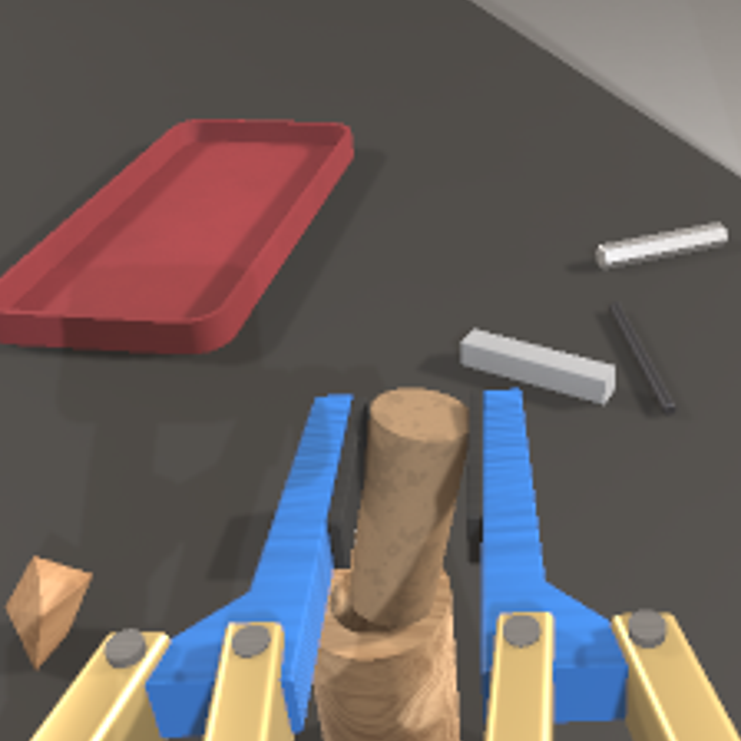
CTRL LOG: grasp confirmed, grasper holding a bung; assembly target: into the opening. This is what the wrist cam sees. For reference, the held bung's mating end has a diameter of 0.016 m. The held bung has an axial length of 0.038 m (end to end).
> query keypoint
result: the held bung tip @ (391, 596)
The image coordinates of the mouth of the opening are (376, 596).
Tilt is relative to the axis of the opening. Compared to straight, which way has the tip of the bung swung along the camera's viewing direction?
Toward the camera
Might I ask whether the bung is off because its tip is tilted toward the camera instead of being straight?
Yes
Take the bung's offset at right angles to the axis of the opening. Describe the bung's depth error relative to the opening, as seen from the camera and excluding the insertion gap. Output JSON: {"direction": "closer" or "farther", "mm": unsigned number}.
{"direction": "closer", "mm": 2.4}
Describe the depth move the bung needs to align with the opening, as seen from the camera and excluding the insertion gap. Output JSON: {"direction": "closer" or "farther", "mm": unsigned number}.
{"direction": "farther", "mm": 2.4}
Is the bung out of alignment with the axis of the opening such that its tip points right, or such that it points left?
left
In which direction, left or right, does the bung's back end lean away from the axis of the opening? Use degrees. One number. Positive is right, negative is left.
13
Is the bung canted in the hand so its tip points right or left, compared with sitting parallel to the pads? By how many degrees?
left, 12°
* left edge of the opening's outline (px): (329, 604)
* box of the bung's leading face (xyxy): [349, 568, 433, 626]
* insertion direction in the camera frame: [0.01, 0.86, 0.51]
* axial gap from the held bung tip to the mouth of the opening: 2.0 mm
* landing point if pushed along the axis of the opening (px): (392, 604)
